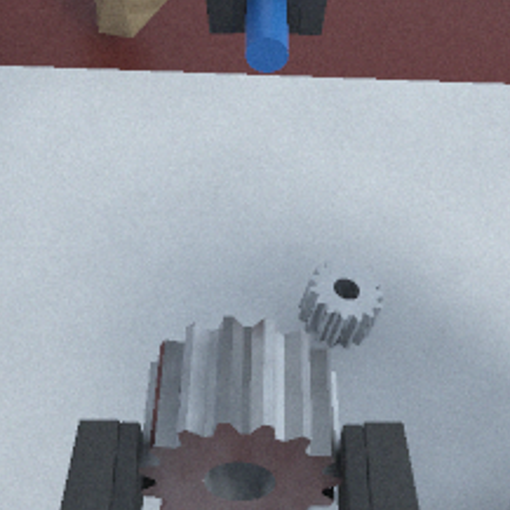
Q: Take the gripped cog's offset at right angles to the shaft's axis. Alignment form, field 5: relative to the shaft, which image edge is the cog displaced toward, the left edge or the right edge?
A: Left edge
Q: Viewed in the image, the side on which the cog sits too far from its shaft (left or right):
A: Left
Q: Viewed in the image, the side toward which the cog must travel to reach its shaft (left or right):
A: Right
